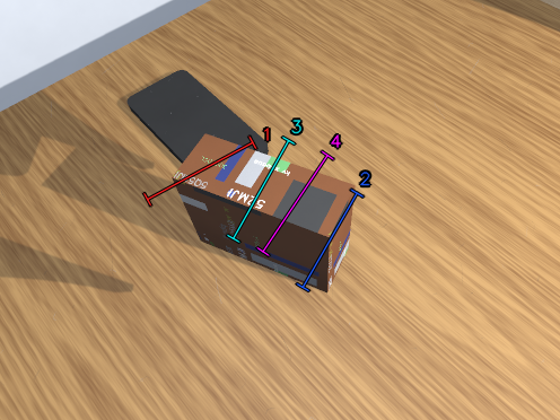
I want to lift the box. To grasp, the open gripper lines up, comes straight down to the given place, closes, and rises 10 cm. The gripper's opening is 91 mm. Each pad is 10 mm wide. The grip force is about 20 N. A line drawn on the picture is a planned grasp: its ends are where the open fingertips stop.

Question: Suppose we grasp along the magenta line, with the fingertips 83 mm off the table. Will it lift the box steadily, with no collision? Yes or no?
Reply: Yes
